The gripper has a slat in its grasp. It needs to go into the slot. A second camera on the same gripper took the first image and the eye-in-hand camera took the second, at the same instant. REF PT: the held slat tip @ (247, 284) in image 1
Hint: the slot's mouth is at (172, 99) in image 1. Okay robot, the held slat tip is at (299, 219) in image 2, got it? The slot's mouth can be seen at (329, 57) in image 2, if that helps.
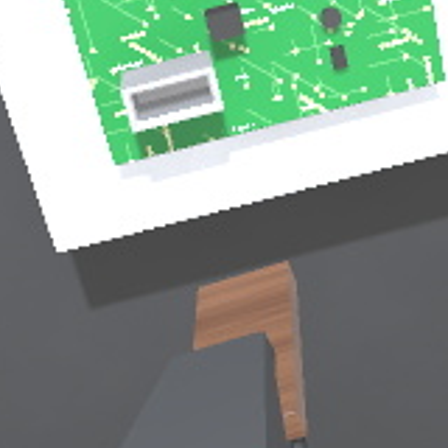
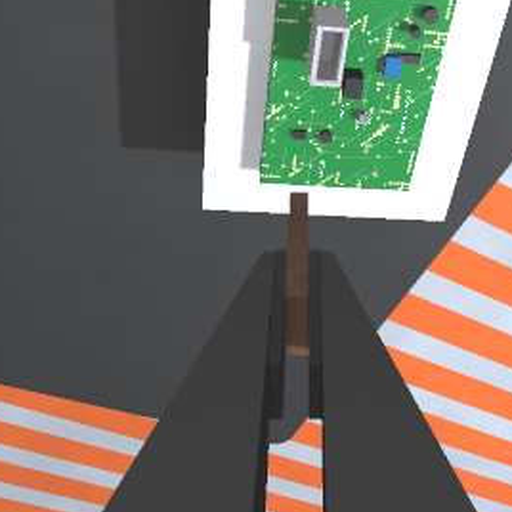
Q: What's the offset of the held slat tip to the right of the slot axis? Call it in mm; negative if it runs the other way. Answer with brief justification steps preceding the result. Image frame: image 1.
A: Tip at (247, 284), slot at (172, 99)
Gap along the axis ≈ 74.3 mm
Pushed straight in, it lands at (217, 143)
Its miss has a component of 37.7 px to the right
Scale that way ≈ 4.28 px/mm
Offset = 37.7 / 4.28 = 8.8 mm
=> 8.8
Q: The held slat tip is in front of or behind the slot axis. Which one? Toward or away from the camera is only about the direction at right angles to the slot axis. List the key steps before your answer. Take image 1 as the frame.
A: Image 1: tip at (247, 284), slot at (172, 99)
Image 2: tip at (299, 219), slot at (329, 57)
Let g be the gap along the axis, d the offset away from image 1's camera, and s the offset to the right in image 1
s ≈ 8.8 mm
In image 1 it looks 32.1 mm out along the axis: 0.28 g + 0.96 d - 0.06 s = 32.1
In image 2 it looks 38.0 mm out along the axis: 0.47 g - 0.35 d + 0.81 s = 38.0
Solving: g = 74.8 mm, d = 12.2 mm
=> Behind
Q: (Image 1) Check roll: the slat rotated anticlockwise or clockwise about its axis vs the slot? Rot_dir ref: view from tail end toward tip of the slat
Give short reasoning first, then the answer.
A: Across its tip, its midline runs from (203, 298) to (292, 271)
Matched to the slot, that would run from (201, 293) to (293, 275)
So it's rolled about 7° anticlockwise
=> Anticlockwise
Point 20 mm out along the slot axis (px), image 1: (175, 126)
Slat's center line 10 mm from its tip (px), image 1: (247, 318)
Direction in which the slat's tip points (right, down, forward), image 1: [0.00, -0.47, 0.88]
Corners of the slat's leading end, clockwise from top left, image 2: (290, 192), (308, 192), (309, 245), (290, 245)
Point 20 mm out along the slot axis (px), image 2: (335, 87)
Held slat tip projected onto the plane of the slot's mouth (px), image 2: (287, 74)
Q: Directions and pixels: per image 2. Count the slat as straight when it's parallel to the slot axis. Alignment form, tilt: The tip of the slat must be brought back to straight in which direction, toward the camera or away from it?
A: The tip must be brought back 8° toward the camera.
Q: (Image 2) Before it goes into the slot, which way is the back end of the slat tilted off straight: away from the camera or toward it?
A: The back end is tilted 8° toward the camera.
